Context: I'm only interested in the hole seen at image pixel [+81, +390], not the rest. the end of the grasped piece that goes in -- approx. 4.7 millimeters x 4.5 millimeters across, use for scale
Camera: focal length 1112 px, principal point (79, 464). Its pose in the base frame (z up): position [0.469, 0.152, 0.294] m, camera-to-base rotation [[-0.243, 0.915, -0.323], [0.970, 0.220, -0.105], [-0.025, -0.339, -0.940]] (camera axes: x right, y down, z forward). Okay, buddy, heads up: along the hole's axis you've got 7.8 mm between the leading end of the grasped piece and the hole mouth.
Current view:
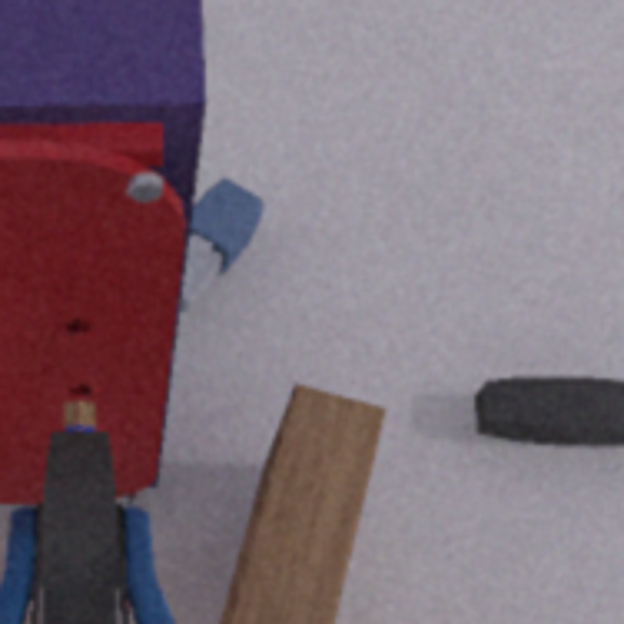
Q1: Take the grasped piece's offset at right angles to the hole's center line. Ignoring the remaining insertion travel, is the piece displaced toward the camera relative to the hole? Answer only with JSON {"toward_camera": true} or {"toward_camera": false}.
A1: {"toward_camera": true}

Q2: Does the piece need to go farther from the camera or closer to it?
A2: Farther from the camera, by 12.0 mm.

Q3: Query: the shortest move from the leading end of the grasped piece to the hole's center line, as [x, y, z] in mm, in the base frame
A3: [0.0, 0.0, -12.0]

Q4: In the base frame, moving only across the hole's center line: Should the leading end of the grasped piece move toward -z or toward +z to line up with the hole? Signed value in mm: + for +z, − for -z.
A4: -12.0

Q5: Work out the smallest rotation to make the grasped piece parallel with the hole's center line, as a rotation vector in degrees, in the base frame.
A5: [0, -2, 0]

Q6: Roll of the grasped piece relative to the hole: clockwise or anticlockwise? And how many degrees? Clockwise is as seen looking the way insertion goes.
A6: Hard to tell from this view: somewhere between 13° clockwise and 39° anticlockwise. A closer look or another angle would help.
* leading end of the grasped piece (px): (79, 405)
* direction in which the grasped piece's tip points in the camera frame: [0.00, -0.95, 0.31]
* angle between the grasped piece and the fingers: 41°
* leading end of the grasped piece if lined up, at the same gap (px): (81, 433)
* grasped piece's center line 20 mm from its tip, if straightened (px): (79, 526)
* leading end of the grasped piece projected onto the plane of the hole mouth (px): (79, 361)
